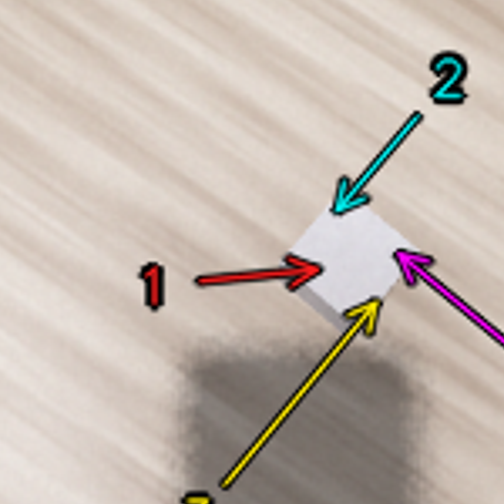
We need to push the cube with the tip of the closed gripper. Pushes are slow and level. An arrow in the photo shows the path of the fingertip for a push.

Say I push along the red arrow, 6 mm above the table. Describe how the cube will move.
It slides along with almost no turn.
